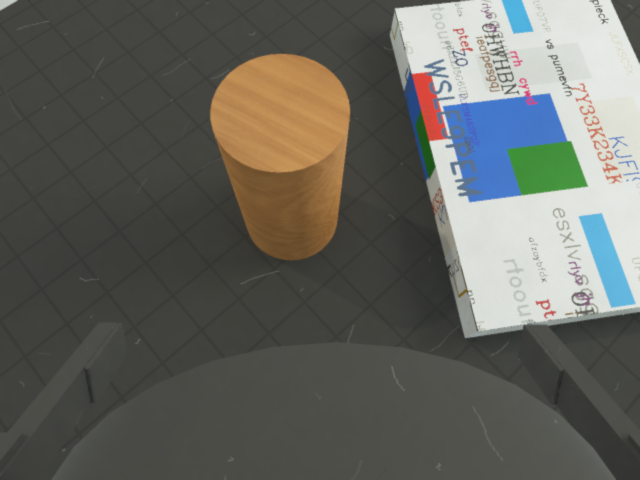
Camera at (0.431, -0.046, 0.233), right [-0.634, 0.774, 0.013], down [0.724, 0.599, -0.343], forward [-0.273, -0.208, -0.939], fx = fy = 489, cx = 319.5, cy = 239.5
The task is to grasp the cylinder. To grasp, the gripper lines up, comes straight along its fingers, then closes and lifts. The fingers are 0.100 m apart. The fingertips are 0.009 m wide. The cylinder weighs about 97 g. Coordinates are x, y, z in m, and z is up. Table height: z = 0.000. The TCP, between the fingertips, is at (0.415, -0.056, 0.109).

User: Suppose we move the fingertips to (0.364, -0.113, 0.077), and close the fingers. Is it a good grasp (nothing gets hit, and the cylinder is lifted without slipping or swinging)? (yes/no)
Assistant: yes

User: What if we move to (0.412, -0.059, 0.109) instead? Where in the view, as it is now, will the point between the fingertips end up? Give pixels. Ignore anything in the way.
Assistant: (318, 322)

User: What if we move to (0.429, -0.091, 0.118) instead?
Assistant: (172, 285)
